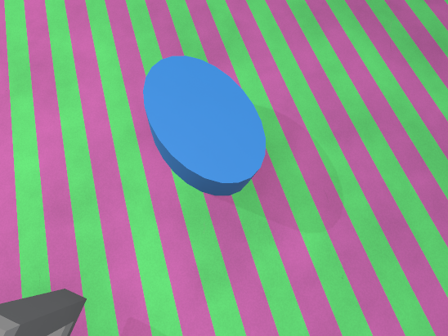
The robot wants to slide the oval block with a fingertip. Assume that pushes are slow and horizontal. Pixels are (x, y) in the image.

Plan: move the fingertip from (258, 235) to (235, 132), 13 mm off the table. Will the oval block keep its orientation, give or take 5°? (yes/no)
no
